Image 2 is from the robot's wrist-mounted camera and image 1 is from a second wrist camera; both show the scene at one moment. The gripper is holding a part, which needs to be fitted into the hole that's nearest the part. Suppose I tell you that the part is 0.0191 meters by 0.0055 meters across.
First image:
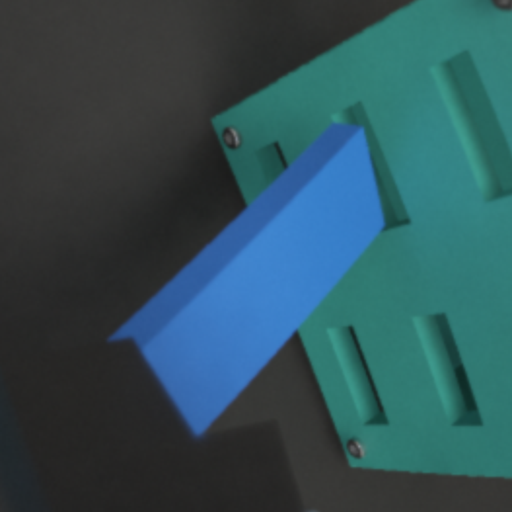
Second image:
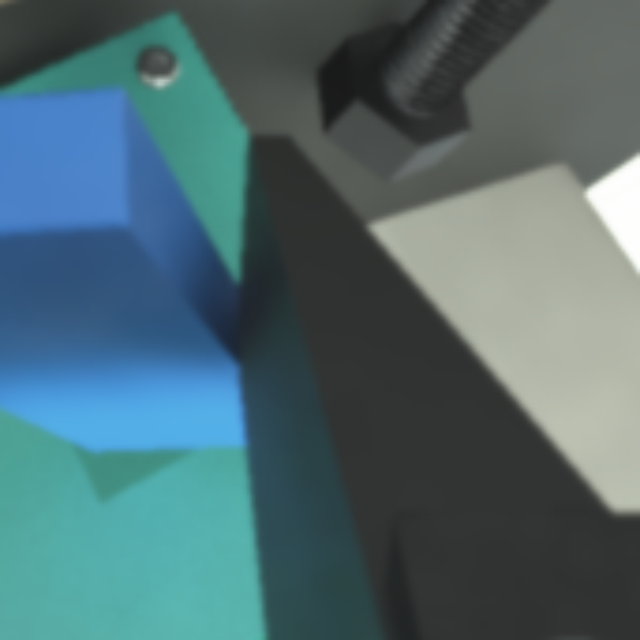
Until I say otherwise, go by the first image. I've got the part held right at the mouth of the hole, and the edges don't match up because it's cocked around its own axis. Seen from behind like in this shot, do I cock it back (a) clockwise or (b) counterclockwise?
b
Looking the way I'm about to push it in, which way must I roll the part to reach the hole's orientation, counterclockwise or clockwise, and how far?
Counterclockwise, 27°.
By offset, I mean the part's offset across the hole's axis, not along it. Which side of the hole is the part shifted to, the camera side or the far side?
The camera side, 1.7 mm.
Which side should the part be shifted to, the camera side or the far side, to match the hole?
The far side, 1.7 mm.
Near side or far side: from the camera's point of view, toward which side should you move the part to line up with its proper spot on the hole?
Far side
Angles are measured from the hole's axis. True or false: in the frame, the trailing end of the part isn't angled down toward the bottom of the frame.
False
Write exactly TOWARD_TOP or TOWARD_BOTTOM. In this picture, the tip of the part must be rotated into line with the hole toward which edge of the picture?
TOWARD_BOTTOM
